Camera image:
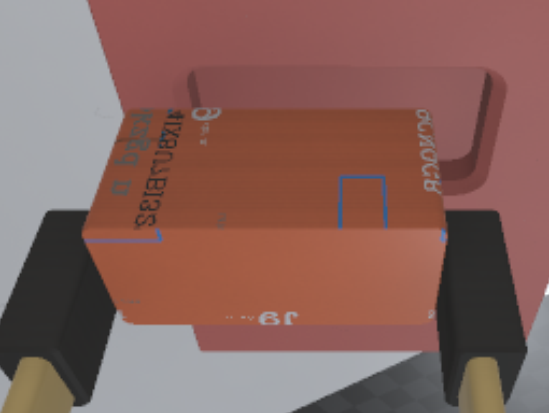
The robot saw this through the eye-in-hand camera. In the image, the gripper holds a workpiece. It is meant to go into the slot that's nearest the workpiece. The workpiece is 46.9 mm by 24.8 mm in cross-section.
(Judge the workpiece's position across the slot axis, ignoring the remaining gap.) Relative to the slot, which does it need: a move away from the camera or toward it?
away
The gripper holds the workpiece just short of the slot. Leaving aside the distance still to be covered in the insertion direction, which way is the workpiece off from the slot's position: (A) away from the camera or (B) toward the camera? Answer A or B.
B
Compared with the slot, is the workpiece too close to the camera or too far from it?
Too close
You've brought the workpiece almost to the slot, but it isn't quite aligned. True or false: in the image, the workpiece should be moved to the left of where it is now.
False
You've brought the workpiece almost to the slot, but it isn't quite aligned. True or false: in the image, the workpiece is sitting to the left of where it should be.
True
